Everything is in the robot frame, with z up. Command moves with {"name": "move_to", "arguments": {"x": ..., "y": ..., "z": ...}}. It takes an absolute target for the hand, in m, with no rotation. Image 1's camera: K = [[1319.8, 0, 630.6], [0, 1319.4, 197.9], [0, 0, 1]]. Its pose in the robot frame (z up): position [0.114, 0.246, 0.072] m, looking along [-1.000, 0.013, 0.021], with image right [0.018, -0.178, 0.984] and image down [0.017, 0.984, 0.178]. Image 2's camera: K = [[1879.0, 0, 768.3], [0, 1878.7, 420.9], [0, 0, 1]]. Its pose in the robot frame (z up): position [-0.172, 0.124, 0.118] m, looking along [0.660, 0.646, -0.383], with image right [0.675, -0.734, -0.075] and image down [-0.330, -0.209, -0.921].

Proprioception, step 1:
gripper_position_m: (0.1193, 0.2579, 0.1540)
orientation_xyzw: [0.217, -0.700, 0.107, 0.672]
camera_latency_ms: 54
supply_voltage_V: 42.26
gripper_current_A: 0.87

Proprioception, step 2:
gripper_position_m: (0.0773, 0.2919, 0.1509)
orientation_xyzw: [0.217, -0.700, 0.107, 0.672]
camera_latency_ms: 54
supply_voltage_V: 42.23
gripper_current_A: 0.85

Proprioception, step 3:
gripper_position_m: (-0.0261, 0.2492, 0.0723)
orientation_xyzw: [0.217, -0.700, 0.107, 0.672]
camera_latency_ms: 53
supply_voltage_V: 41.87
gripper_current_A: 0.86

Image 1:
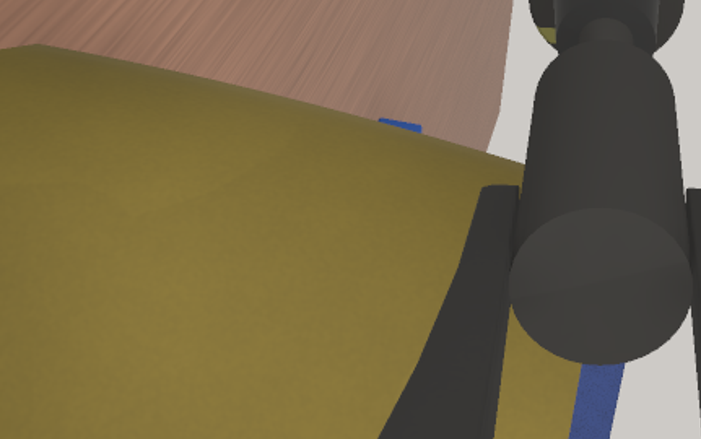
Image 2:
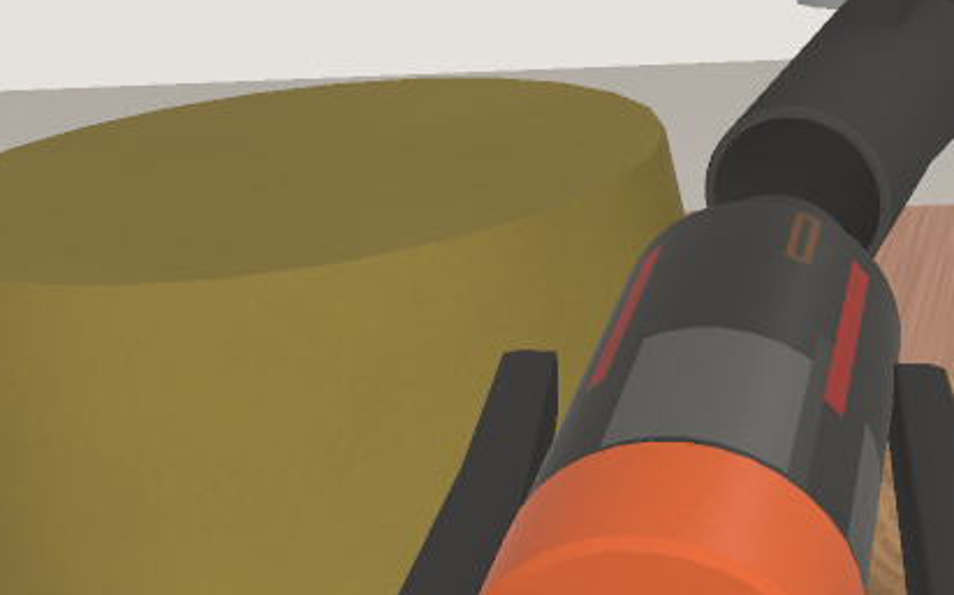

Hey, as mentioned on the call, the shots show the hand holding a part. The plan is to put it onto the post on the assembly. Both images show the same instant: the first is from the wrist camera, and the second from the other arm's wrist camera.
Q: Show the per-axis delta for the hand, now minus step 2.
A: (-0.1034, -0.0427, -0.0786)

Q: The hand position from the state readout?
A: (-0.0261, 0.2492, 0.0723)

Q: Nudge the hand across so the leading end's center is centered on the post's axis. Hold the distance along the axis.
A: {"name": "move_to", "arguments": {"x": -0.0260, "y": 0.2491, "z": 0.0723}}
